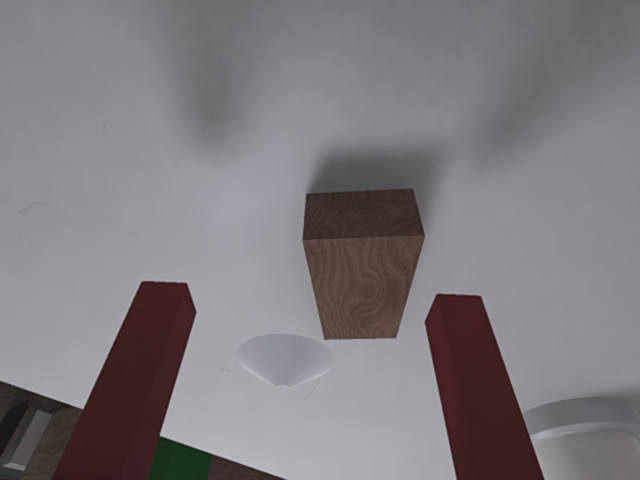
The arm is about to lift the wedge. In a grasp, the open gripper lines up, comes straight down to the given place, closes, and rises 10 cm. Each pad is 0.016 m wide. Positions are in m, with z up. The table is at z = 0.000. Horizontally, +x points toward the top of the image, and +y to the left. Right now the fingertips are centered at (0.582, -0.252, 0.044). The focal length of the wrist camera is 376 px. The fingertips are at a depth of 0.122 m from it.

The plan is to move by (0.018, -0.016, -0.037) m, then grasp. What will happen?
It slips out as the fingers close.

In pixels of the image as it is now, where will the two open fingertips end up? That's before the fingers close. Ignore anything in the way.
(252, 183) and (465, 193)

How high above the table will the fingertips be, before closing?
0.008 m
